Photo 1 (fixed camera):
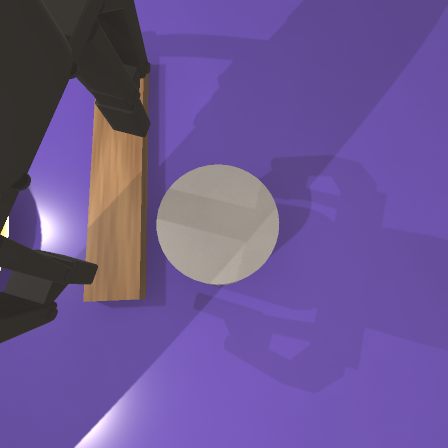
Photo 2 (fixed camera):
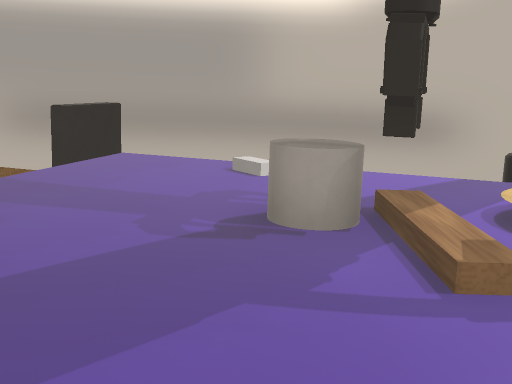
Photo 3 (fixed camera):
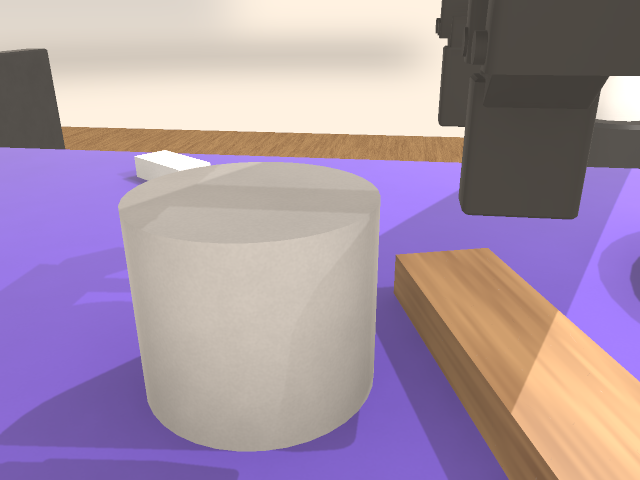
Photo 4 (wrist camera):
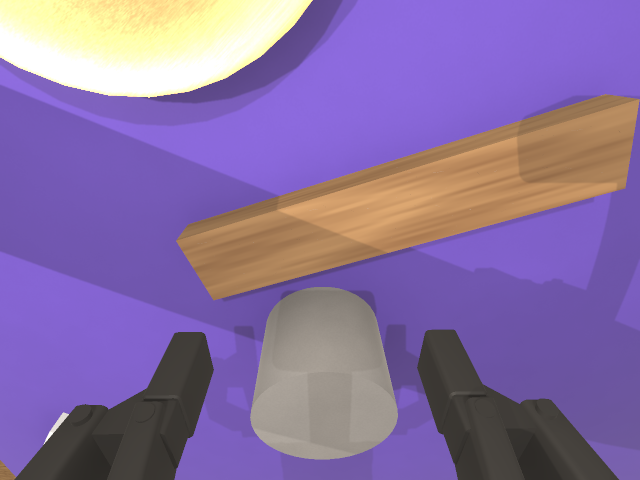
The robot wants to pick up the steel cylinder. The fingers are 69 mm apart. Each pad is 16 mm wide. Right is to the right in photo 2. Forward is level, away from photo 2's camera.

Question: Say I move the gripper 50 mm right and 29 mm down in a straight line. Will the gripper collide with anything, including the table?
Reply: No.
